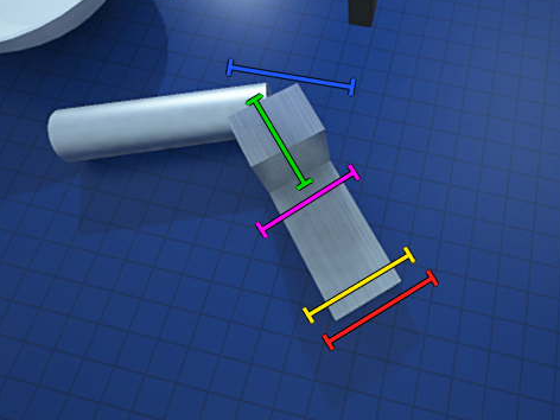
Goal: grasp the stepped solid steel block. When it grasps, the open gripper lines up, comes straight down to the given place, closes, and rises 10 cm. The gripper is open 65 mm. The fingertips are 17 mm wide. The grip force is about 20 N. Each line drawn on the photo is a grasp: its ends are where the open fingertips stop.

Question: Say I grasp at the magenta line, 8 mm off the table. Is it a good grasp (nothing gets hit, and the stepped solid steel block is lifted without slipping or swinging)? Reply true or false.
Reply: true
